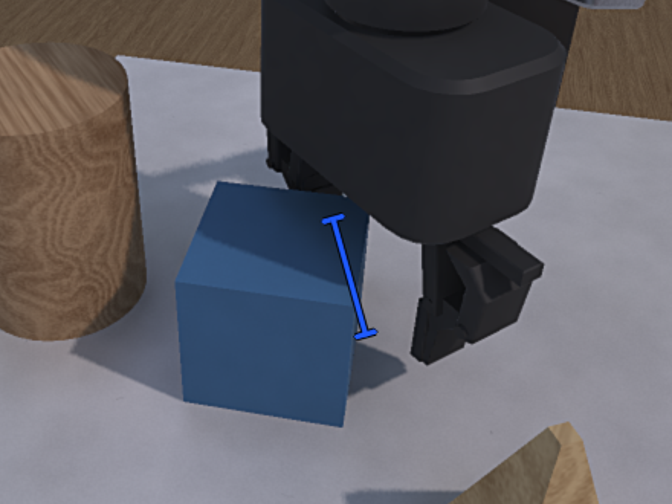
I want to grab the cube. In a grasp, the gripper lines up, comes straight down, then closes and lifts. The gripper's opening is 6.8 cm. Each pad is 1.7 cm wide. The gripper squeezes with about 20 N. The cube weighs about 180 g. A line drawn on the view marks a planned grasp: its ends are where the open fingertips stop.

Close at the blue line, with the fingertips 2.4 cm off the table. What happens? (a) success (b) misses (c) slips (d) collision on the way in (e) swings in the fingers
d
